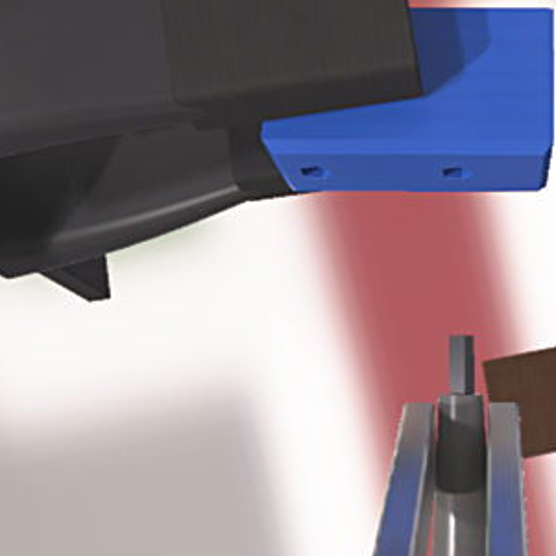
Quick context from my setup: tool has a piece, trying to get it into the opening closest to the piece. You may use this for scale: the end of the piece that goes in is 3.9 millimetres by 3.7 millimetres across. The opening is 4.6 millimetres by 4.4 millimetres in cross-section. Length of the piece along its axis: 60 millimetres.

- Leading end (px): (460, 335)
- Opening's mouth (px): (456, 173)
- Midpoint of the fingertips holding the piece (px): (462, 436)
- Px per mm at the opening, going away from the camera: 2.6
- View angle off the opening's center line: 67°
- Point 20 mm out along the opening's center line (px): (455, 299)
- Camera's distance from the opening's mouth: 14.3 cm
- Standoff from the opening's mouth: 26.4 mm
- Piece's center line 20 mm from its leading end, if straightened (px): (459, 468)
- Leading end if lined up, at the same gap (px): (455, 340)
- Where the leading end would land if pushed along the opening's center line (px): (461, 163)
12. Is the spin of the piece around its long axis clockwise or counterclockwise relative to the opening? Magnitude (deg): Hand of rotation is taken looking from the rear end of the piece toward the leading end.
Hard to tell from this view: somewhere between 27° clockwise and 6° counterclockwise. I'd look again from closer, or from another side.
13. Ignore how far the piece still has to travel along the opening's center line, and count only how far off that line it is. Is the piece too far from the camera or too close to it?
Too close to the camera, by 3.6 mm.
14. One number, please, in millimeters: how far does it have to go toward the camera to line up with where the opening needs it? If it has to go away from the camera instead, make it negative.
-3.6 mm
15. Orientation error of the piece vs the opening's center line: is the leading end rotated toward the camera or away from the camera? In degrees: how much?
11° toward
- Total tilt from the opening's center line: 11°
